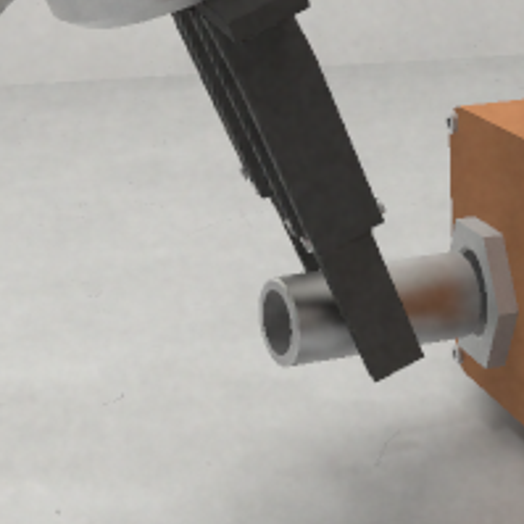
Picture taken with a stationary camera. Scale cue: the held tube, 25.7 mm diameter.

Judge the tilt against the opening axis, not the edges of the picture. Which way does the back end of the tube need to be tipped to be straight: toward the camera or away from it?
The back end needs to be tipped away from the camera.

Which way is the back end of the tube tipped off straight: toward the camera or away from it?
The back end is tipped toward the camera.
